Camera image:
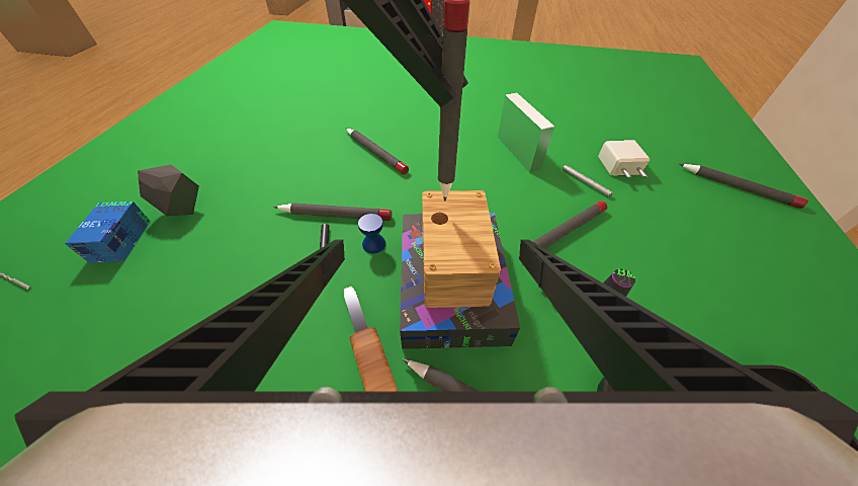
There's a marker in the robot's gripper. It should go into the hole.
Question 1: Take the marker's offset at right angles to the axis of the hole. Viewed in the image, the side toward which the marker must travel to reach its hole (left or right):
Left
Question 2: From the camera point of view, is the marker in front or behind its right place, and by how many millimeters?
Behind, 7 mm
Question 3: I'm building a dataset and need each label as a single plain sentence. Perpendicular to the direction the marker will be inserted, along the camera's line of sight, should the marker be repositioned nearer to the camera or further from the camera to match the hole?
It should be repositioned nearer to the camera.
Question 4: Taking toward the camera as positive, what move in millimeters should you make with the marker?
7 mm
